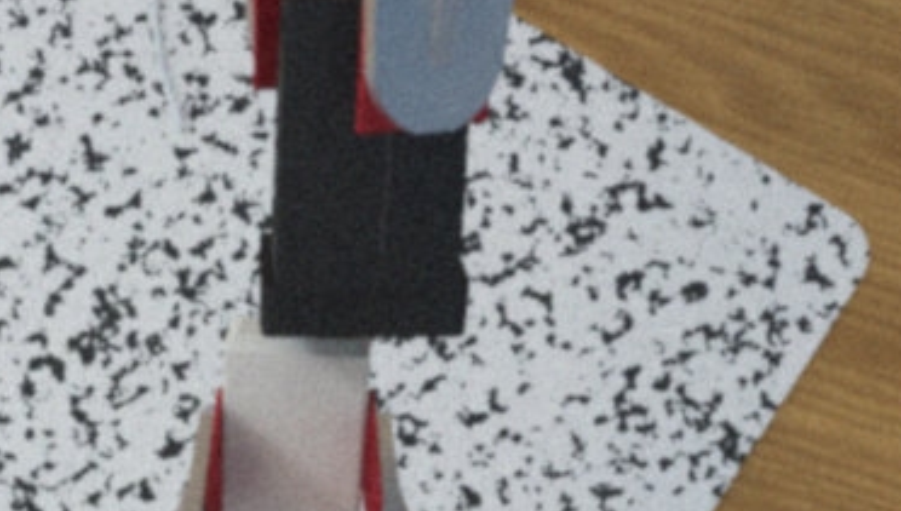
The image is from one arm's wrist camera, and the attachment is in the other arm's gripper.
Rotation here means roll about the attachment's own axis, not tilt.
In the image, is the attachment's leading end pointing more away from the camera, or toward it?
Away
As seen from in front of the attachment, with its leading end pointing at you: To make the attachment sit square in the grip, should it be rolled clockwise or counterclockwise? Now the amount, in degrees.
Clockwise, 26°
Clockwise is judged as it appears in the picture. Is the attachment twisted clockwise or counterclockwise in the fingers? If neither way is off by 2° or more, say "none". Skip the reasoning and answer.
Clockwise
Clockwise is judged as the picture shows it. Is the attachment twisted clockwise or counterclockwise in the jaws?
Clockwise
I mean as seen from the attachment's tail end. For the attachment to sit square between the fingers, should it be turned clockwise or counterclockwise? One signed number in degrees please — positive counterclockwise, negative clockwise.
26
